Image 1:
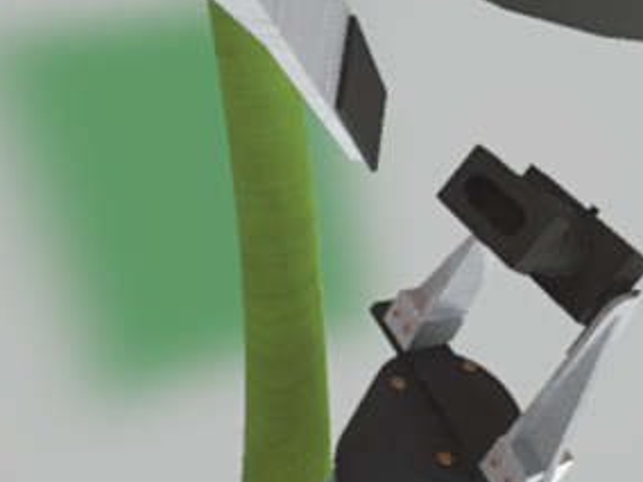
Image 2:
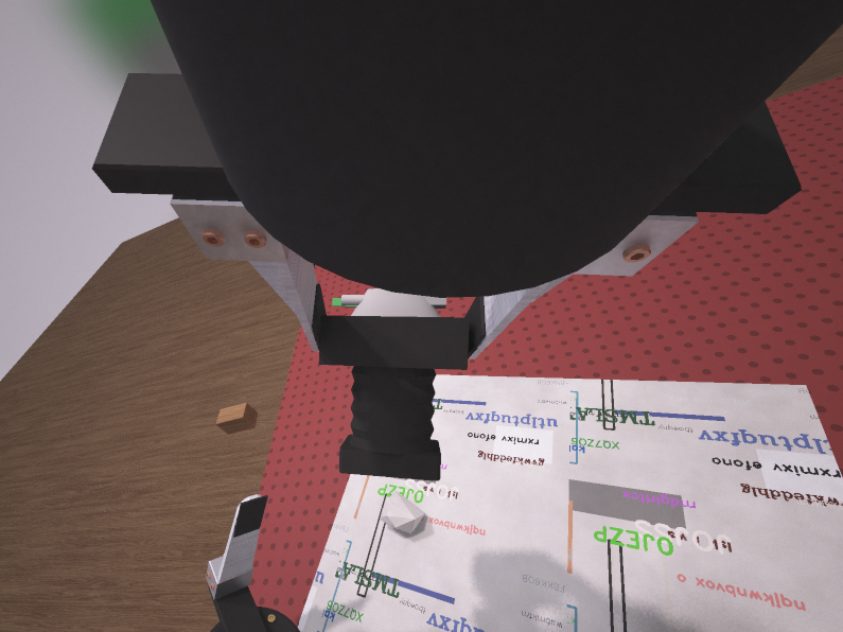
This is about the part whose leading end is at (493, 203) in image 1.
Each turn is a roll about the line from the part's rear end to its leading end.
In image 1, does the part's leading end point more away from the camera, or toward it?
Toward
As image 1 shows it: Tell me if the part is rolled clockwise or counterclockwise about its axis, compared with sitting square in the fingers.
Counterclockwise
